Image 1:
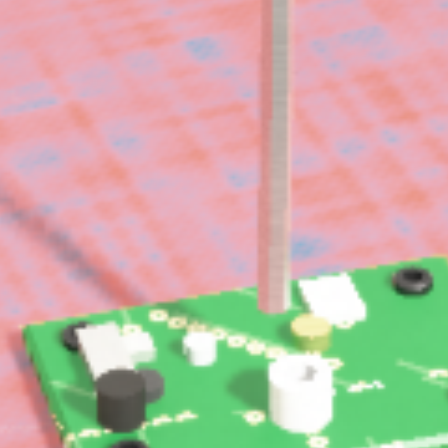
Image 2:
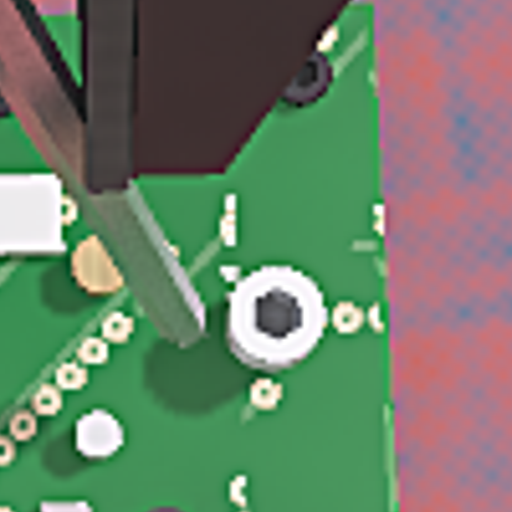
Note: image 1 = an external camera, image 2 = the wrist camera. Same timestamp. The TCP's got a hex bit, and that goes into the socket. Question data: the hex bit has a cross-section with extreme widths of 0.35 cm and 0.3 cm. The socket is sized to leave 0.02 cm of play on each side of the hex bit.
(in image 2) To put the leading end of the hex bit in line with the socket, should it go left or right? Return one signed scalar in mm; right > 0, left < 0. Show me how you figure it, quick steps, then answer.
Leading end at (183, 324), socket at (276, 314)
Gap along the axis ≈ 3.6 mm
Pushed straight in, it lands at (181, 331)
Its miss has a component of 96.1 px left
Scale that way ≈ 14.64 px/mm
Offset = 96.1 / 14.64 = 6.6 mm
Answer: +6.6
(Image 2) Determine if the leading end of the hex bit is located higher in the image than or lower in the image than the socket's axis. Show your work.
Leading end at (183, 324), socket at (276, 314)
Gap along the axis ≈ 3.6 mm
Pushed straight in, it lands at (181, 331)
Its miss has a component of 17.2 px toward the bottom of the picture
Scale that way ≈ 14.42 px/mm
Offset = 17.2 / 14.42 = 1.2 mm
Answer: Lower
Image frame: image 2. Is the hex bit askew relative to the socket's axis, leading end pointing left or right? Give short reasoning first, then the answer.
Leading end at (183, 324)
50 mm back along its center line: (43, 93)
If it were straight, that would be at (239, 171)
The difference has a component of 194.5 px left
At about 20.7 px/mm, that's 194.5 / 20.7 = 9.4 mm
Its top leans asin(9.4 / 50) = 11° that way, so its leading end points right
Answer: Right
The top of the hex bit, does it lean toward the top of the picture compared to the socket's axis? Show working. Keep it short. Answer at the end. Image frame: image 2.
Leading end at (183, 324)
50 mm back along its center line: (43, 93)
If it were straight, that would be at (239, 171)
The difference has a component of 84.1 px toward the top of the picture
At about 20.25 px/mm, that's 84.1 / 20.25 = 4.2 mm
Its top leans asin(4.2 / 50) = 5° that way, so its leading end points toward the bottom of the picture
Answer: Yes
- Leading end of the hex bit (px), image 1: (272, 309)
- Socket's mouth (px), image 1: (300, 372)
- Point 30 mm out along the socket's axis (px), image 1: (294, 126)
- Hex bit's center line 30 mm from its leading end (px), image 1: (277, 37)
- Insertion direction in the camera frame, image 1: [0.07, 0.86, 0.51]
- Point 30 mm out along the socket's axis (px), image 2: (323, 234)
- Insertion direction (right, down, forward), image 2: [0.05, 0.11, 0.99]
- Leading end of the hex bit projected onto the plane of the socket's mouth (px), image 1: (273, 338)
